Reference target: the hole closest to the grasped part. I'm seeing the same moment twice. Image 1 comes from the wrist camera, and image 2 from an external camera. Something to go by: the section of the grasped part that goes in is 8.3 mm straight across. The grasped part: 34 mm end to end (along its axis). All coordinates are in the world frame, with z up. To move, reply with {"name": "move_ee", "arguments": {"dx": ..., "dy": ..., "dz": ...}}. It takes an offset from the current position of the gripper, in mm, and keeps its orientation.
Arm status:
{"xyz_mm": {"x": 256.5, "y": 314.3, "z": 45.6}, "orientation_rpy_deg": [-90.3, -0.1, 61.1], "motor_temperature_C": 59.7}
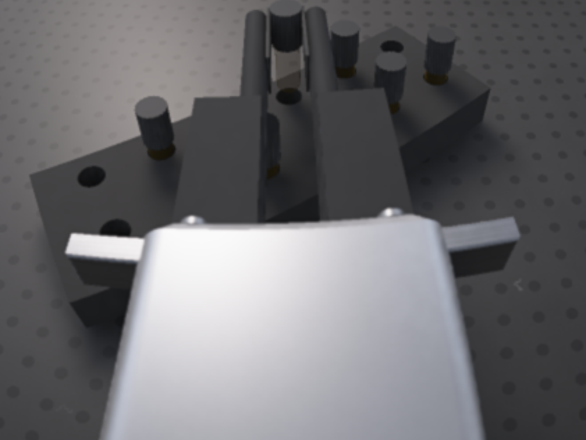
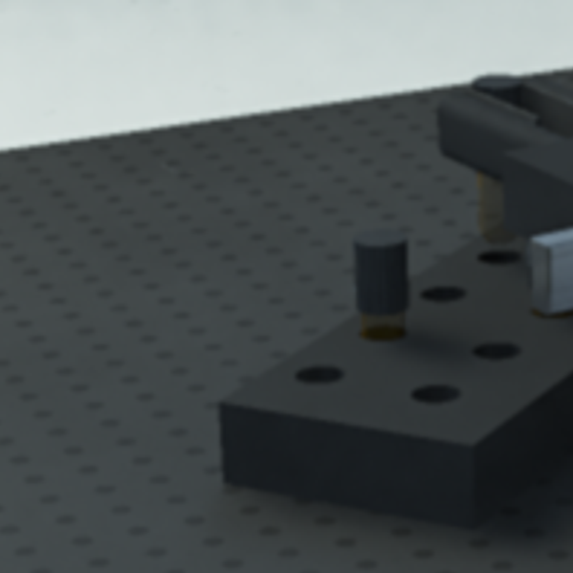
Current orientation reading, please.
[-90.3, -0.1, 61.1]
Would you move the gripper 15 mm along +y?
{"name": "move_ee", "arguments": {"dx": 0.0, "dy": 15.0, "dz": 0.0}}
